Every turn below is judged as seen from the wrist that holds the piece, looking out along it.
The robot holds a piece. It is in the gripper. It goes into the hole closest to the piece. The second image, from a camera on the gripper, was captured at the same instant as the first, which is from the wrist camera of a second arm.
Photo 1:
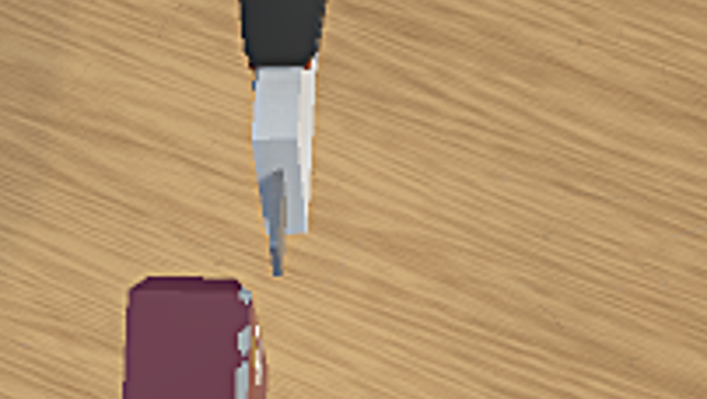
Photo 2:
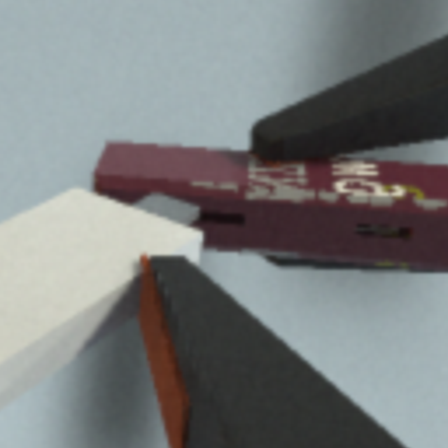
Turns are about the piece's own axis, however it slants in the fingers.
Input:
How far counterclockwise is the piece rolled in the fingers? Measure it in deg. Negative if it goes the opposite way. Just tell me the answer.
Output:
-6
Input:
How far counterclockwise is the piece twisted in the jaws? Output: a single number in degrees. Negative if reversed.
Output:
-6
